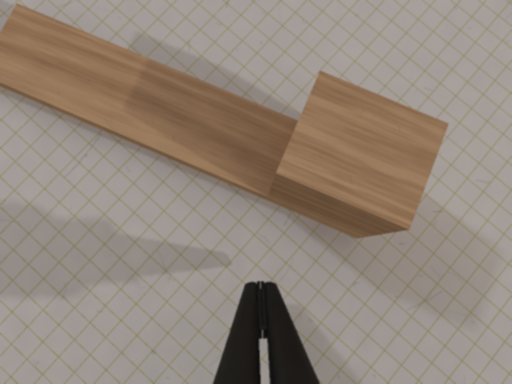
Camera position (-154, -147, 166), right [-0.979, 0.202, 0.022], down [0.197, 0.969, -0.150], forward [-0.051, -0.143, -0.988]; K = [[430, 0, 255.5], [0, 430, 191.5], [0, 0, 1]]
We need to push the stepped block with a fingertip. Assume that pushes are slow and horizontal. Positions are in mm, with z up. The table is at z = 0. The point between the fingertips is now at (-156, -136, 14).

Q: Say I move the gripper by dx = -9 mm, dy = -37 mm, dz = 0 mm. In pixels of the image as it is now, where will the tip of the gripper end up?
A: (263, 176)

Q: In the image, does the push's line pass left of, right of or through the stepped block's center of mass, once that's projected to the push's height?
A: Through it

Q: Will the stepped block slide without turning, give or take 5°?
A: Yes.

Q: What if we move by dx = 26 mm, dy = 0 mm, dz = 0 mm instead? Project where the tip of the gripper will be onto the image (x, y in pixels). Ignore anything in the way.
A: (187, 301)

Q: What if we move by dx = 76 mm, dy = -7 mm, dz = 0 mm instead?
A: (39, 312)

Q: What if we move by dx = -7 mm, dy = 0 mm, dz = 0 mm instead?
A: (281, 281)

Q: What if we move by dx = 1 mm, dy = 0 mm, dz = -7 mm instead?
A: (256, 285)
